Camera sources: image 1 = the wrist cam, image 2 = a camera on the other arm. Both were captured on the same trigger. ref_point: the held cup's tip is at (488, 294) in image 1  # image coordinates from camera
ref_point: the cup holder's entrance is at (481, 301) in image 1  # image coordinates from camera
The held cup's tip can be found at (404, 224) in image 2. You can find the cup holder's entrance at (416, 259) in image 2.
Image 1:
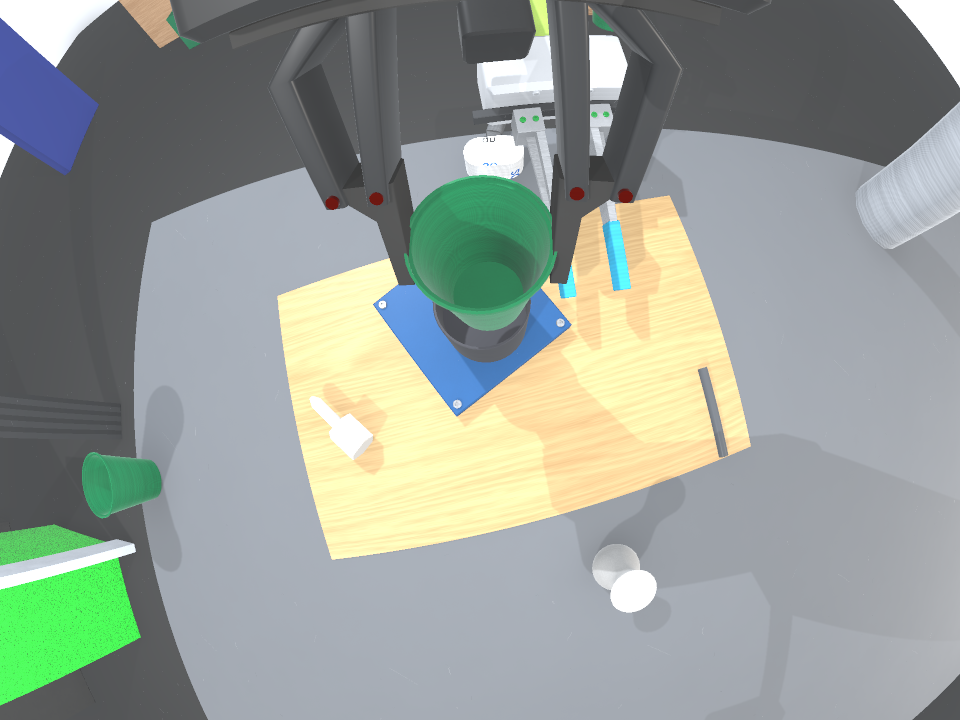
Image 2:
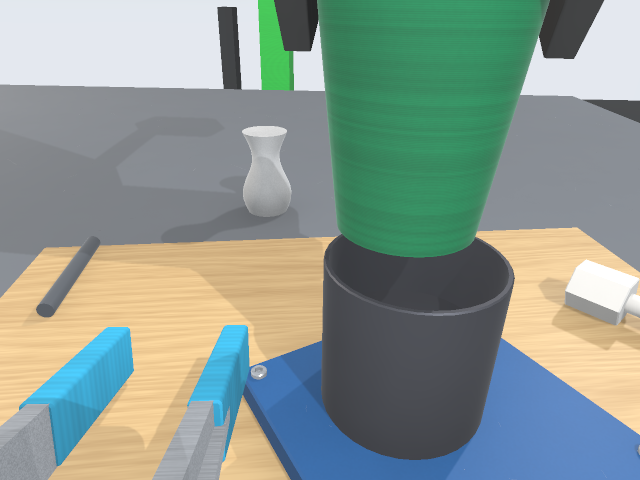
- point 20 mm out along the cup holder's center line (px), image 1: (478, 289)
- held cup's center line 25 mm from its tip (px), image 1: (485, 278)
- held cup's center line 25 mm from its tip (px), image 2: (414, 132)
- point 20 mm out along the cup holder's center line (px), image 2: (424, 192)
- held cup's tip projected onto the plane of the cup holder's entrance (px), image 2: (401, 258)
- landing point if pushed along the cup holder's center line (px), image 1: (489, 300)

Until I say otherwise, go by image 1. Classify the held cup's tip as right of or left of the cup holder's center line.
right

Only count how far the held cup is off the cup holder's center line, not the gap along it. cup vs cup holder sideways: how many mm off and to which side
4.1 mm, right
